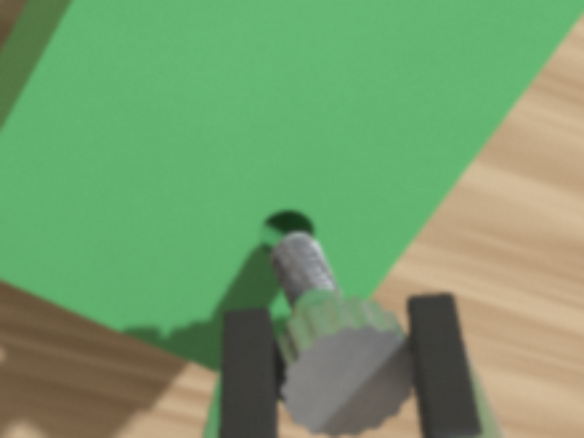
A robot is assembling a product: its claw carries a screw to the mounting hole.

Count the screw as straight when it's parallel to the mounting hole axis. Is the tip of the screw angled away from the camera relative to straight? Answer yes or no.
no
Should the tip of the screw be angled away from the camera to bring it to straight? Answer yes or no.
yes
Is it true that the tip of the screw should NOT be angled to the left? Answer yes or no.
yes
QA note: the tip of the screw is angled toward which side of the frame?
Left
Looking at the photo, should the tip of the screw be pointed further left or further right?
It should be pointed further right.
